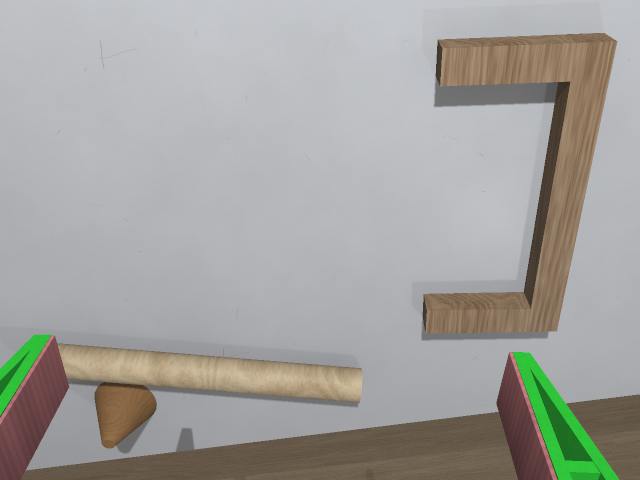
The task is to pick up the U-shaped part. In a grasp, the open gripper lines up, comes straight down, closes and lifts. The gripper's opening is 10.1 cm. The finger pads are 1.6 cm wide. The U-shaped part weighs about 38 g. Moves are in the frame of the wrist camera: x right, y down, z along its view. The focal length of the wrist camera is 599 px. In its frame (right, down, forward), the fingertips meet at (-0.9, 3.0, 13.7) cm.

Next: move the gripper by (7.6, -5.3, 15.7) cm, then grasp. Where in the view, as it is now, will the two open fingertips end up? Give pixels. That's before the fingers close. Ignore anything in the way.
(354, 190) and (560, 196)

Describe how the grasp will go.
A finger hits the U-shaped part on the way in.

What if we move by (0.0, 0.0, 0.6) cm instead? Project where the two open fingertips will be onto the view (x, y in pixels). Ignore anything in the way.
(73, 356) and (494, 372)

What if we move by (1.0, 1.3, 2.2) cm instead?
(133, 392) and (513, 407)
